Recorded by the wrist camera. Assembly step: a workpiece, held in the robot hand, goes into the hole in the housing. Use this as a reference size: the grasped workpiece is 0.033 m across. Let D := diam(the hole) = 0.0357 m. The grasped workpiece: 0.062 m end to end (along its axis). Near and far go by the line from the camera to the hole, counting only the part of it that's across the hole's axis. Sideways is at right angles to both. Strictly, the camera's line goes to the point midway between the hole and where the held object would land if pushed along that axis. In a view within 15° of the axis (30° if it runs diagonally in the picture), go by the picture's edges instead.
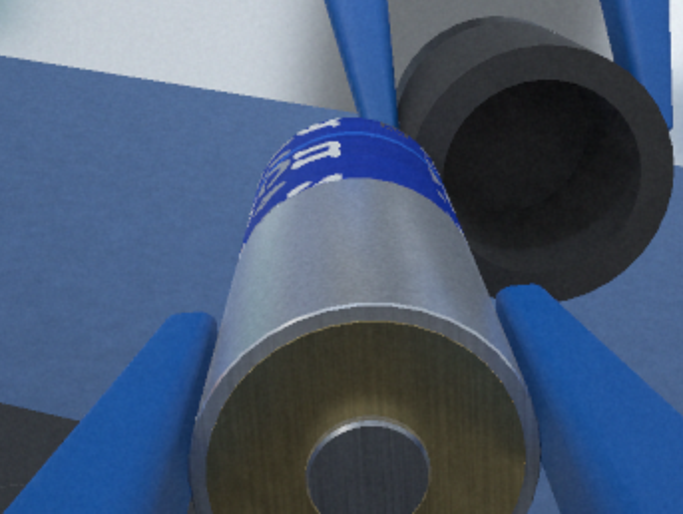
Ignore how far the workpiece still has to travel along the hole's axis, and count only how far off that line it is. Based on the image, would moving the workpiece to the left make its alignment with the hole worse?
Yes
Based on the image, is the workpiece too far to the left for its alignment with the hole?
Yes
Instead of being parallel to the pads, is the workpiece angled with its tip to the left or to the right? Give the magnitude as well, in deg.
0°
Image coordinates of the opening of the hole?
(542, 178)
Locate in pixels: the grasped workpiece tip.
(350, 208)
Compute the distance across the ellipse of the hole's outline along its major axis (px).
202 px
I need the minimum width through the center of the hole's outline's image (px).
188 px
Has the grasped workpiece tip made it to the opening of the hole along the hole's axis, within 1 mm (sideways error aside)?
yes
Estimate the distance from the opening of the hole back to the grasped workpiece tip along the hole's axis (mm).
0.4 mm
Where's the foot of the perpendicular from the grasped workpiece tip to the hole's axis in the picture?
(543, 179)
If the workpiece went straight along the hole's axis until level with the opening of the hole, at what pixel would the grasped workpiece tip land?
(350, 207)
